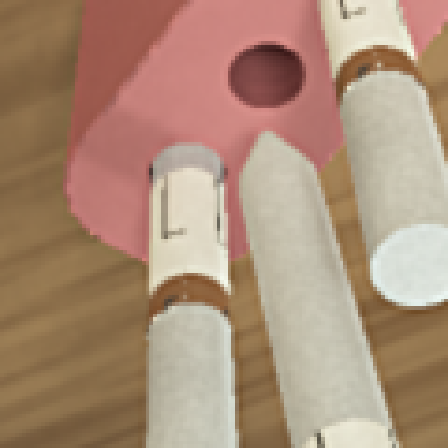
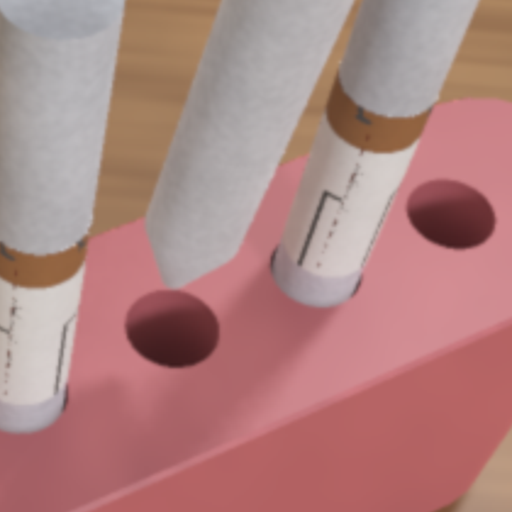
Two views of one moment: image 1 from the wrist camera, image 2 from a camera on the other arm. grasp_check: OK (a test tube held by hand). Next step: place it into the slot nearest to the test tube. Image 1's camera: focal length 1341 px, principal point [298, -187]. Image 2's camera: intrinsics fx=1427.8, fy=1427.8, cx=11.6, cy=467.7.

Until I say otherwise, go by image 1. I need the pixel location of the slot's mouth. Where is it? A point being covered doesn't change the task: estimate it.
[266, 76]

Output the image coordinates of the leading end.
[266, 139]

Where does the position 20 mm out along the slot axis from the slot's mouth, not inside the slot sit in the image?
[278, 182]

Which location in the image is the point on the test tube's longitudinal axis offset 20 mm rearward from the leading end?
[296, 257]

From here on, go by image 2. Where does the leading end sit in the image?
[172, 279]

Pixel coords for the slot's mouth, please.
[172, 328]

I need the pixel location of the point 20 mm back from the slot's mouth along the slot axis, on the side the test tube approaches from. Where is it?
[205, 197]

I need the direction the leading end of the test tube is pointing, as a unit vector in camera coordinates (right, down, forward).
[-0.13, 0.45, 0.88]

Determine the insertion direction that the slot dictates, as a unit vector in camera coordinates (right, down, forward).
[-0.05, 0.49, 0.87]

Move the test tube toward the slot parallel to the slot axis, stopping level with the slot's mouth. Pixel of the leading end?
[158, 339]

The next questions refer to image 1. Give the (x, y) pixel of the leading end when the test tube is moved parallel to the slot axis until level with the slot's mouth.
[261, 89]

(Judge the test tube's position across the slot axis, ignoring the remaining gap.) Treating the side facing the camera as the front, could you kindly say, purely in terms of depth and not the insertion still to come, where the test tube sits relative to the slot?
Behind it

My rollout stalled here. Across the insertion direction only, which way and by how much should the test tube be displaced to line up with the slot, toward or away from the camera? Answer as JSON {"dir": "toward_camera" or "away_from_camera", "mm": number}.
{"dir": "toward_camera", "mm": 1.8}

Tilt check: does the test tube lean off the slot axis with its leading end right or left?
Left

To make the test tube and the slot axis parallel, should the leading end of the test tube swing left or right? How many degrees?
5° right

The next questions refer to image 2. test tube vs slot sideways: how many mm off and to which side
1.1 mm, left

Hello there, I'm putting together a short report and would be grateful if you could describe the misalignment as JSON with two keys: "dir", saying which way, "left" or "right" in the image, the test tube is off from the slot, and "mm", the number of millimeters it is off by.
{"dir": "left", "mm": 1.1}

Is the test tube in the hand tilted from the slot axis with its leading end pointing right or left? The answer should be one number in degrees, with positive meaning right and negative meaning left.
-5

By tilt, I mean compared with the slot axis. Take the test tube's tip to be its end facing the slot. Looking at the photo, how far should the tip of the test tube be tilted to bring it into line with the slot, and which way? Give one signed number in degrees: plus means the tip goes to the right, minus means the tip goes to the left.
5°
